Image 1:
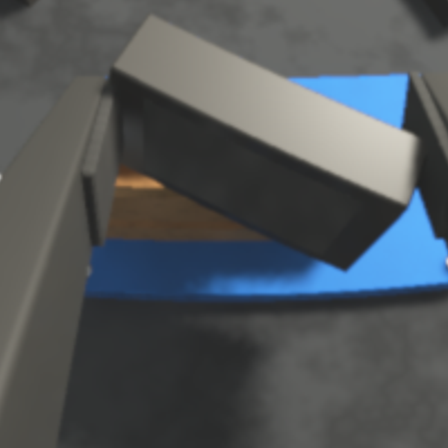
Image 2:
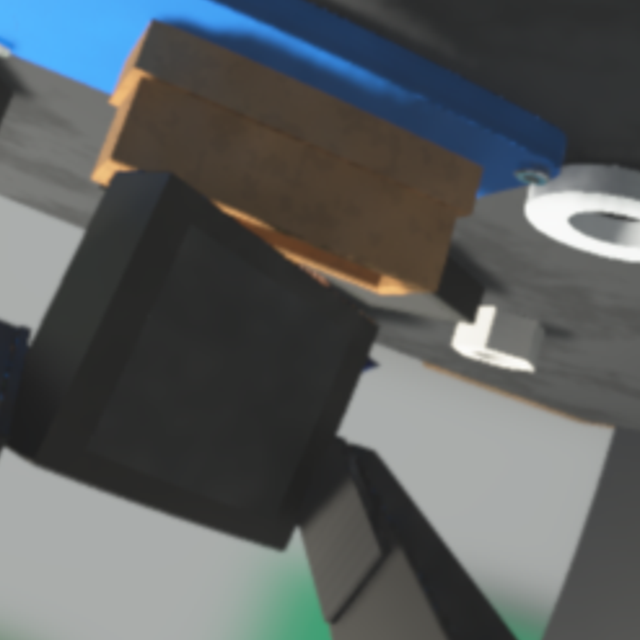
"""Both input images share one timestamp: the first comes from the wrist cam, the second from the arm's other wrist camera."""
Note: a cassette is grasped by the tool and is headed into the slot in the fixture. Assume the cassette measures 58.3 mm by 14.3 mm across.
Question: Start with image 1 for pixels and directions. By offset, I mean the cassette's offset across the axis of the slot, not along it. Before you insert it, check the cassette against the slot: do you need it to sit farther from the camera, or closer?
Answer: Farther
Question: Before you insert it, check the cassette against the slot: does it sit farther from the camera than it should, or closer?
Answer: Closer
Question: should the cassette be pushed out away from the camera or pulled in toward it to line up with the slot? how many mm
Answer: pushed out away from the camera, 11.9 mm
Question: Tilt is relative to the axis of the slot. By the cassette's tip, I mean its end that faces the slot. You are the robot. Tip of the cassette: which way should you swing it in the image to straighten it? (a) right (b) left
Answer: a
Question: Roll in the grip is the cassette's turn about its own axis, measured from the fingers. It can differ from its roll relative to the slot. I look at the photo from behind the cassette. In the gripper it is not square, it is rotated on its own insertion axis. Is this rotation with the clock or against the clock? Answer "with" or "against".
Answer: with
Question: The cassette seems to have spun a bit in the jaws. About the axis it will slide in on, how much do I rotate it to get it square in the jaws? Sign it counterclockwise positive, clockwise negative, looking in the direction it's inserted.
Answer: 27°
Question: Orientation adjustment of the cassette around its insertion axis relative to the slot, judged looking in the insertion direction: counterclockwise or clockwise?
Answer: counterclockwise
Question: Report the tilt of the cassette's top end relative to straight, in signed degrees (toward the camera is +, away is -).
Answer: +3°
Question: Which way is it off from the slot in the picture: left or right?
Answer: Right
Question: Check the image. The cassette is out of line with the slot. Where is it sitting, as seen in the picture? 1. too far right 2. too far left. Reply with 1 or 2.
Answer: 1
